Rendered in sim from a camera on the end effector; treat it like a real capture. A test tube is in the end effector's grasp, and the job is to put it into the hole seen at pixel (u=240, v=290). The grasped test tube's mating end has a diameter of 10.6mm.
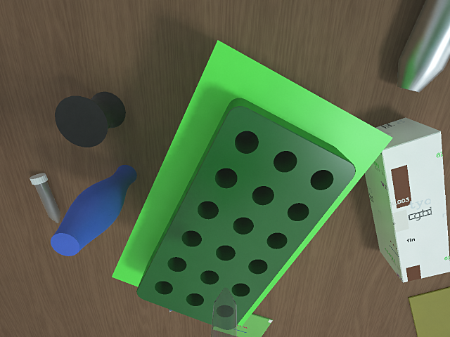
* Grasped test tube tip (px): (225, 289)
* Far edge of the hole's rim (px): (240, 296)
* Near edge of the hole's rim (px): (240, 283)
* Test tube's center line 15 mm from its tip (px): (224, 316)
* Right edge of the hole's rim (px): (249, 290)
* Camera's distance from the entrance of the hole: 19.1 cm
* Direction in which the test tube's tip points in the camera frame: [0.04, -0.36, 0.93]
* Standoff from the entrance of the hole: 30.7 mm
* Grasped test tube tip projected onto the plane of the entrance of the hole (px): (227, 247)

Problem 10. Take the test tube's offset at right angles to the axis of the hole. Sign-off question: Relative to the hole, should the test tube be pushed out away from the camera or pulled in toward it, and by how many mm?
Out away from the camera, 34.4 mm

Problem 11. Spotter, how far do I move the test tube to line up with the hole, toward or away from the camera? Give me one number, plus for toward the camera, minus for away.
-34.4 mm

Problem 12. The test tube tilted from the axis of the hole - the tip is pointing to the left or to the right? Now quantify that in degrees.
0°

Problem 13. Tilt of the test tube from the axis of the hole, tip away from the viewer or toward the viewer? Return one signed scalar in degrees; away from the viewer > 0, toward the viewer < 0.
3

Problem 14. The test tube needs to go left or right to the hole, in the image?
Right

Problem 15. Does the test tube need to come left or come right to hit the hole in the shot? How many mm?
Right, 8.4 mm
